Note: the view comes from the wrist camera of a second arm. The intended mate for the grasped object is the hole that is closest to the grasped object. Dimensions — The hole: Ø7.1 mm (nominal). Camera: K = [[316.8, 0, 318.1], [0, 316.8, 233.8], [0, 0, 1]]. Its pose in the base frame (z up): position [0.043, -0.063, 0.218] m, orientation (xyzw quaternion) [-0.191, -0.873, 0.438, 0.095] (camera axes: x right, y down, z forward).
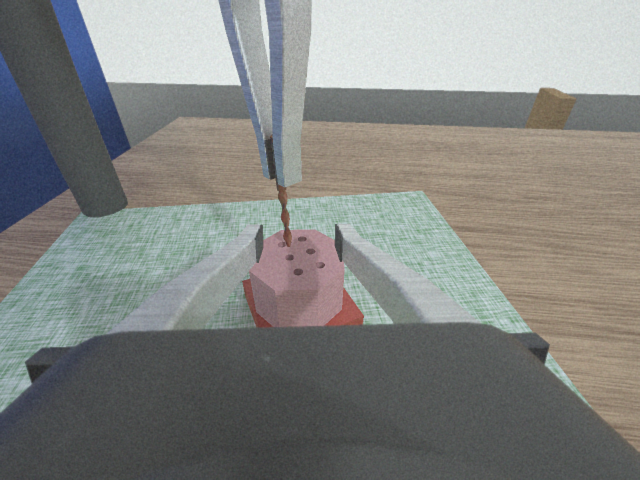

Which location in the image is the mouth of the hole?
x=282, y=244

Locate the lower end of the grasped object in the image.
x=288, y=244

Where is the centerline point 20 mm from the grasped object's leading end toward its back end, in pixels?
x=285, y=222

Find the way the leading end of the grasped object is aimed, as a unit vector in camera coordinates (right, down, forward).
[0.04, 0.83, 0.56]

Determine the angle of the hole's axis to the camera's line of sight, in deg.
52

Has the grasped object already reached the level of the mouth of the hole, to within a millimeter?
yes

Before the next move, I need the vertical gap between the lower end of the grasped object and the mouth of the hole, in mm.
0.3

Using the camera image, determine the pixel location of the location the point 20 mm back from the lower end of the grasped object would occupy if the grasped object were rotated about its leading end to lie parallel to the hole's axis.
x=286, y=223

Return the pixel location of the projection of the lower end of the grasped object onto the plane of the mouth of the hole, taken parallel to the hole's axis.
x=288, y=245

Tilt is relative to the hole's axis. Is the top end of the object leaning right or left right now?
Left

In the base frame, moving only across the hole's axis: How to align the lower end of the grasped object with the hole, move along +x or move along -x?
+x

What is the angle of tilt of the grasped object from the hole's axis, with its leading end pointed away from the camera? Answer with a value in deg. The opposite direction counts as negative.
-3

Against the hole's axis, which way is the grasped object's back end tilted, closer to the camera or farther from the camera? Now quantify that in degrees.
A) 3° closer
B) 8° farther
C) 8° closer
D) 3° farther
D

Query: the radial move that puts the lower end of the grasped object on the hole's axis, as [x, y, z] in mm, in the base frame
[4.3, -2.7, 0.0]

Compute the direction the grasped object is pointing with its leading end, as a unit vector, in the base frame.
[-0.02, 0.06, -1.00]

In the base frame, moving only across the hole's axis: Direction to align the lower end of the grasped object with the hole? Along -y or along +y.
-y

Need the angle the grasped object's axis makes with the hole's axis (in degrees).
4
